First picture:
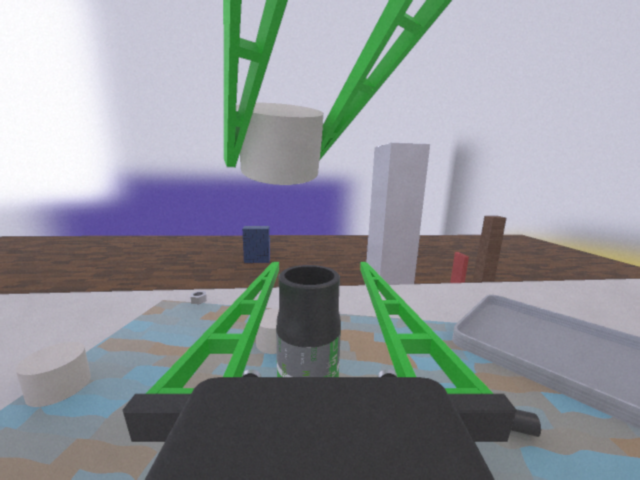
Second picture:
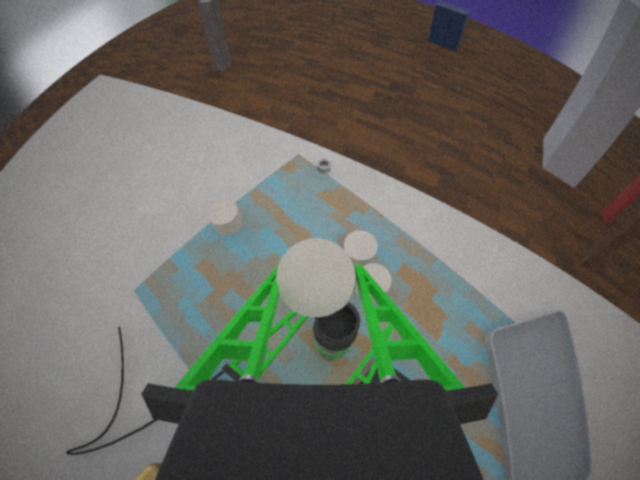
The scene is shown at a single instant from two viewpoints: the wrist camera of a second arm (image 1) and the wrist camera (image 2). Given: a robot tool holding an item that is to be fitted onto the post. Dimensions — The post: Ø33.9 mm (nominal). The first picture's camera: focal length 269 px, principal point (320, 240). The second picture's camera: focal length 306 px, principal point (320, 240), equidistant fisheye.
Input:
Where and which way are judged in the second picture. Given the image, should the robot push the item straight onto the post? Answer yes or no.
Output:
No. Swing the item's top 8 deg right and 17 deg up in the image, pivoting on its bottom. Move the item 11.5 mm right and 10.7 mm down in the image. Then slide it straight on.

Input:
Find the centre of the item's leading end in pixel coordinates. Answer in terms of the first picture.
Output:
(280, 170)

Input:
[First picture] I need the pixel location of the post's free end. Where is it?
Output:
(309, 274)

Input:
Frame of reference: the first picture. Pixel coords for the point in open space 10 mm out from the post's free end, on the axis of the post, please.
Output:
(309, 257)

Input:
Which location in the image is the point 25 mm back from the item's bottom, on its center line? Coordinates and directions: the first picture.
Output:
(281, 117)

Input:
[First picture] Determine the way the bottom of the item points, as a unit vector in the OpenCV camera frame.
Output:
[-0.09, 0.84, 0.54]

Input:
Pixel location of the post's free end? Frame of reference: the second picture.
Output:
(337, 320)

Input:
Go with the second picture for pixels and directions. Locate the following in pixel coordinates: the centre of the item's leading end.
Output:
(322, 280)

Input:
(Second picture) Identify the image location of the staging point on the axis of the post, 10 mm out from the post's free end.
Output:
(338, 317)

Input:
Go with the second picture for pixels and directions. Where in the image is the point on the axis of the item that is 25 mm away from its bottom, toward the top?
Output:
(316, 277)

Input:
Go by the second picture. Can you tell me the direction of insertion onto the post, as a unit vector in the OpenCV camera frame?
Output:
[0.00, 0.47, 0.88]

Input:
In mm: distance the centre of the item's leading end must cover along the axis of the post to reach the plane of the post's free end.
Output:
55.5 mm

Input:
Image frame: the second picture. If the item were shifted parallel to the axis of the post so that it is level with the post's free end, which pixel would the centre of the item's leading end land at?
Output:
(321, 306)

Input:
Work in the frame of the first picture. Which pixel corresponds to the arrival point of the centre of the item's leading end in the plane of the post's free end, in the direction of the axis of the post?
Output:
(281, 273)

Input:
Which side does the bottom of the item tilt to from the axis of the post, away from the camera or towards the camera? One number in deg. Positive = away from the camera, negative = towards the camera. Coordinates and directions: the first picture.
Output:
19

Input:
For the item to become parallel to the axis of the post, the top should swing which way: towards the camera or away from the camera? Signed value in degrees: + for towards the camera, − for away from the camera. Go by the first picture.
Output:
-19

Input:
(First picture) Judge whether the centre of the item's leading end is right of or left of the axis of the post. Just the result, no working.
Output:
left

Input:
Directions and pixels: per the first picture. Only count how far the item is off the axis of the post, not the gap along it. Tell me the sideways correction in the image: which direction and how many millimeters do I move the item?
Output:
Right, 15.4 mm
